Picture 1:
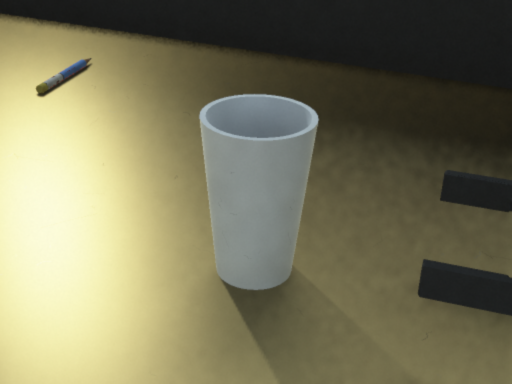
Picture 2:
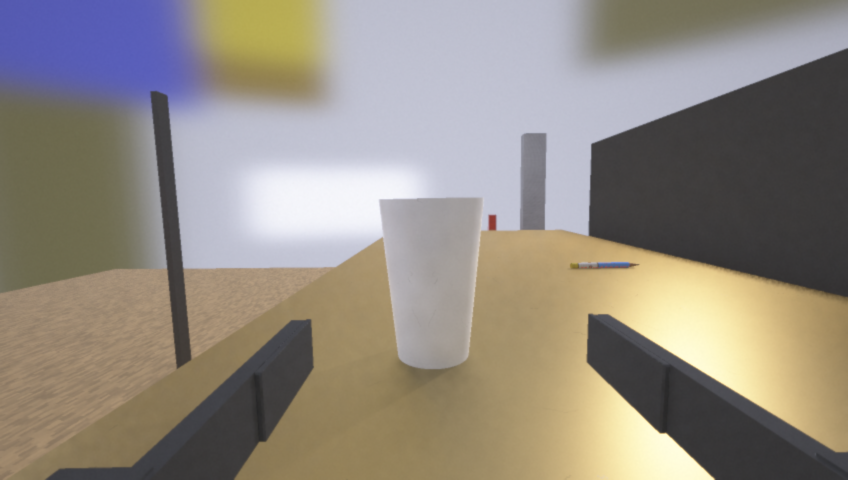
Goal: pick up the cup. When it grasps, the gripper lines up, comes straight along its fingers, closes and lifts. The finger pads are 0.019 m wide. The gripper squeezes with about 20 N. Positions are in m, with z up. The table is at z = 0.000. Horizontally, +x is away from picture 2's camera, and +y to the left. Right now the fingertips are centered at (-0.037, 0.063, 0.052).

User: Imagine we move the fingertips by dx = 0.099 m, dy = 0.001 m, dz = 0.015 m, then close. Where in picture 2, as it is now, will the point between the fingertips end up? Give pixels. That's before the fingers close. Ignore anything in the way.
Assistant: (436, 260)

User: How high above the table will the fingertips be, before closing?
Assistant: 0.066 m

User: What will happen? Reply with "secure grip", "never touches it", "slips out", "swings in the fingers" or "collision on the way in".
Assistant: secure grip

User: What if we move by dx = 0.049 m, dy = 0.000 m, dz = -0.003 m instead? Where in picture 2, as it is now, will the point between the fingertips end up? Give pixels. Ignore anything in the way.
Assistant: (443, 308)

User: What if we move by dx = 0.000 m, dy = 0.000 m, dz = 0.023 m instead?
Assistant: (449, 280)

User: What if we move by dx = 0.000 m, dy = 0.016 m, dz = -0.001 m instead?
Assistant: (408, 342)

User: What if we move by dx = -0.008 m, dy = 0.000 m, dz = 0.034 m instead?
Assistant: (450, 255)

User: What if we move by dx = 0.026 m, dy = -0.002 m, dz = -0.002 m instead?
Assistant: (451, 322)

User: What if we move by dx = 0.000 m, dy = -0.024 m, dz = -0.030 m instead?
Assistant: (512, 413)

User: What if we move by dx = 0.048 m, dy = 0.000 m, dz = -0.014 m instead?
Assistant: (443, 331)
